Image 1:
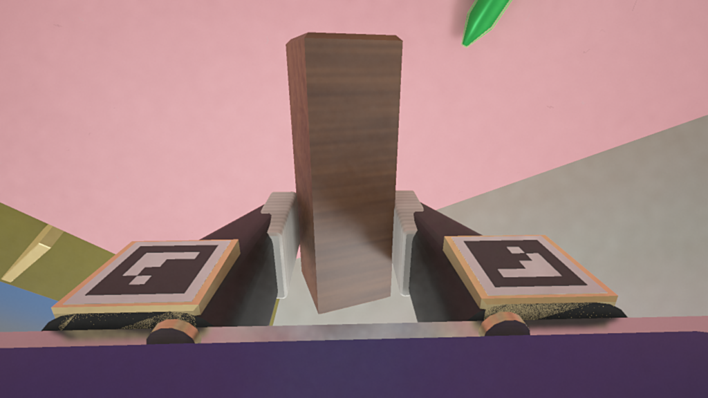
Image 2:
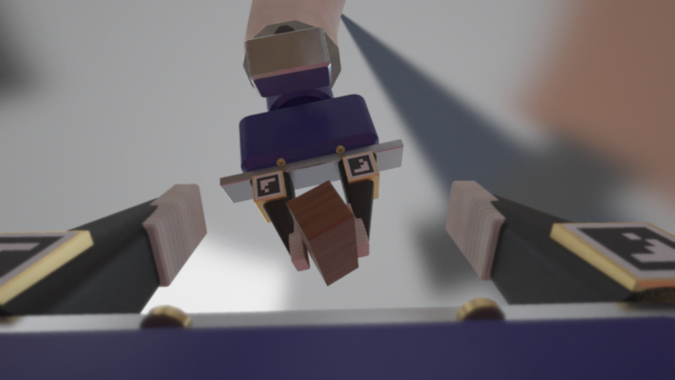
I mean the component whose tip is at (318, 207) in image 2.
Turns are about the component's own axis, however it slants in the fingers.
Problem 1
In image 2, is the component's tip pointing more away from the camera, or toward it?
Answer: toward
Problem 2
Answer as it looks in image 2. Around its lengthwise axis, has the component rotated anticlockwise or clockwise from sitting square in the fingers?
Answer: anticlockwise
